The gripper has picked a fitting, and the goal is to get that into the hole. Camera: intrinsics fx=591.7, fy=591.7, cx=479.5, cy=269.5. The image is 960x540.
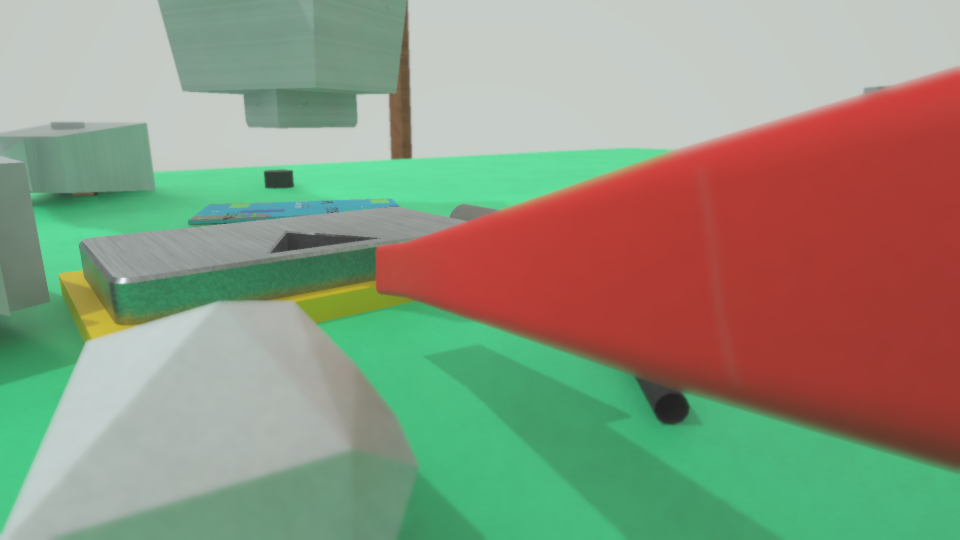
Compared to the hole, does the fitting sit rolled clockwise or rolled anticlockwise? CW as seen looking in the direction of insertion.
Anticlockwise
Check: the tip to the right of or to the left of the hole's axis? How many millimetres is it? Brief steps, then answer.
Tip at [295, 127], hole at [312, 240]
Gap along the axis ≈ 28.2 mm
Pushed straight in, it lands at [303, 239]
Its miss has a component of 8.2 px to the left
Scale that way ≈ 4.03 px/mm
Offset = 8.2 / 4.03 = 2.0 mm
So: 2.0 mm left
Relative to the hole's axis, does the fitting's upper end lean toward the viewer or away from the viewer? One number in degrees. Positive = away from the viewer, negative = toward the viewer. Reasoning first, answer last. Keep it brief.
If it were straight, the fitting would be seen about 89° from end-on
It's seen about 89° from end-on
Its upper end leans 89 - 89 = 0°
So: 0
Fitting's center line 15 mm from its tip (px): [290, 63]
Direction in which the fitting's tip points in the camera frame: [0.00, 0.97, 0.24]
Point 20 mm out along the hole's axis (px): [306, 161]
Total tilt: 0 deg
